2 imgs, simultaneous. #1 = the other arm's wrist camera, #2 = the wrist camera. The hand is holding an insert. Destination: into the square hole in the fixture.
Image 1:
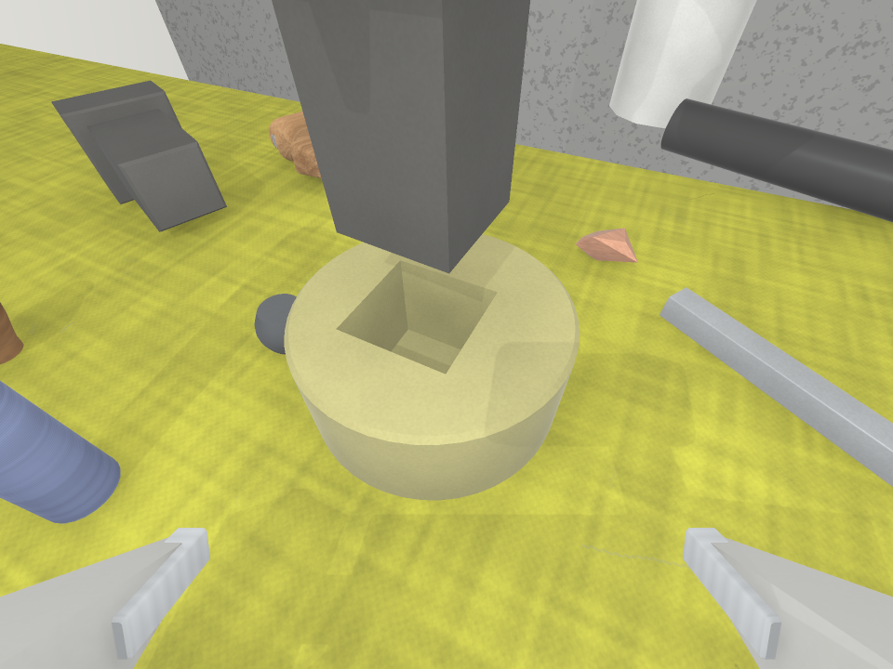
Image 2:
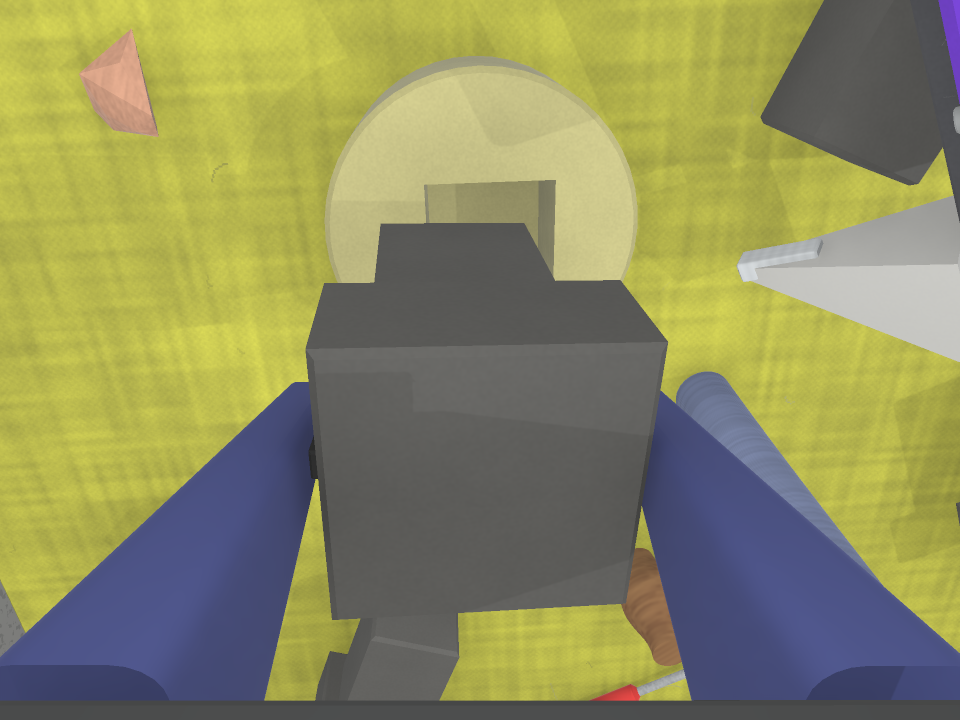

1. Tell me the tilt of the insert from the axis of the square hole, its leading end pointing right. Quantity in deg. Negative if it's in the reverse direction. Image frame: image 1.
1

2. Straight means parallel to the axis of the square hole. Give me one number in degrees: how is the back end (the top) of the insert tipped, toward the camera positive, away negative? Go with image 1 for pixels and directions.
+2°

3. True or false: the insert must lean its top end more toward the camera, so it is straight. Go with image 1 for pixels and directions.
False

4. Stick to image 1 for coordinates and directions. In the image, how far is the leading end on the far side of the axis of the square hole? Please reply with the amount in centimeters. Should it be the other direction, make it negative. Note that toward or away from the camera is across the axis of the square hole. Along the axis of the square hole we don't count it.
1.0

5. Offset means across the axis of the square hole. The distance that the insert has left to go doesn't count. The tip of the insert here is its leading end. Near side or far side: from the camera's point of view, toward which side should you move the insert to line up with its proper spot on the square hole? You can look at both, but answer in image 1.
Near side

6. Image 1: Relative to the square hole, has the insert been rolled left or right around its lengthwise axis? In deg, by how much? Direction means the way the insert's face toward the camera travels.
left, 3°

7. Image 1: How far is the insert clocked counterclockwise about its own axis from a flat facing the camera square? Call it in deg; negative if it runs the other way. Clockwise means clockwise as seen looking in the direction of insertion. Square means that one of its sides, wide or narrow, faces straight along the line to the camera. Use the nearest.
-34
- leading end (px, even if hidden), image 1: [426, 220]
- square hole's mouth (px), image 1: [420, 309]
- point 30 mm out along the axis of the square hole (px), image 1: [412, 211]
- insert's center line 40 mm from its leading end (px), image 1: [411, 26]
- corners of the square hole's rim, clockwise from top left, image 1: [400, 260], [497, 292], [445, 374], [335, 329]
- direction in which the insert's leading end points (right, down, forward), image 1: [0.03, 0.64, 0.77]
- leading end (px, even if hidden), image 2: [452, 288]
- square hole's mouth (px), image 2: [491, 246]
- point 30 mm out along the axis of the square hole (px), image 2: [500, 289]
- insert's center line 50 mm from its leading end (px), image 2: [470, 398]
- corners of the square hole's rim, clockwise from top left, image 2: [423, 184], [555, 179], [552, 302], [431, 307]
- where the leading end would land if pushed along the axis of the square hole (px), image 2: [450, 258]
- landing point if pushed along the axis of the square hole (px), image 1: [429, 284]
